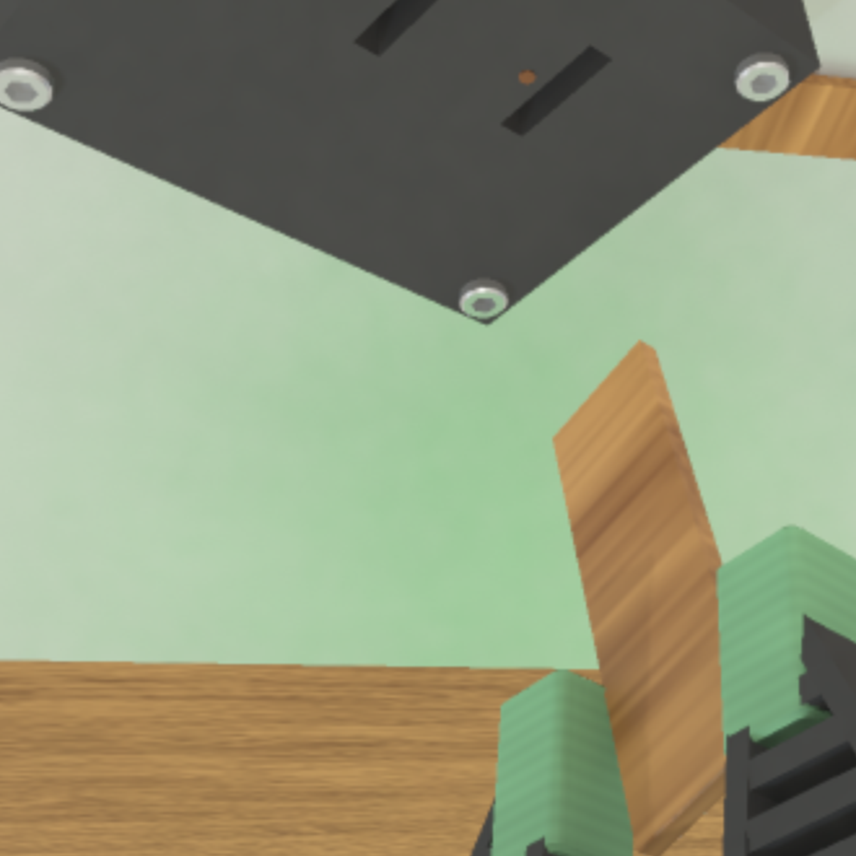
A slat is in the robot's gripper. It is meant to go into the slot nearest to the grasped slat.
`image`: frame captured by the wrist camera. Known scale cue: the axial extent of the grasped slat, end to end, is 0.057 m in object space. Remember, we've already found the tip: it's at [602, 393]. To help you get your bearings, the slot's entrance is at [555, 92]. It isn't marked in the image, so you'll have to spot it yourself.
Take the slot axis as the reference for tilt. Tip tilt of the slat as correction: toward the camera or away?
As correction, the tip should be tilted 20° toward the camera.
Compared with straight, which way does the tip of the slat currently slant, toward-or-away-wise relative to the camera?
Away from the camera
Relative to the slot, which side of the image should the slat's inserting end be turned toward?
Right
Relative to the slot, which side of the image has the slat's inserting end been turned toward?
Left
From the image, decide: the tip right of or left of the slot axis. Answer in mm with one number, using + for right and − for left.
0.6
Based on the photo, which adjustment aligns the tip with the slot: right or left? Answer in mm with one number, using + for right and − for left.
-0.6
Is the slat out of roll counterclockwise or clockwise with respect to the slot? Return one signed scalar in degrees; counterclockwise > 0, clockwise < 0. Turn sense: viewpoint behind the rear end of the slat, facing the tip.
2
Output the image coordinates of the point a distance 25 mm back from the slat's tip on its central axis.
[640, 540]
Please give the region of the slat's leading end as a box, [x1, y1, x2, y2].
[552, 338, 654, 445]
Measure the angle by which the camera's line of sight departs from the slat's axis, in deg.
36
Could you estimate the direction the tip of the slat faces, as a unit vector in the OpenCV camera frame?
[-0.19, -0.57, 0.80]
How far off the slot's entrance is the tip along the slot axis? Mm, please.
46.3 mm
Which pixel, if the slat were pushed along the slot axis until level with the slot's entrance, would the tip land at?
[559, 89]
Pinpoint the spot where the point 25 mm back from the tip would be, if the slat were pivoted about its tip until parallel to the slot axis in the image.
[632, 597]
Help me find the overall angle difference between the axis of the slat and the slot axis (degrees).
20
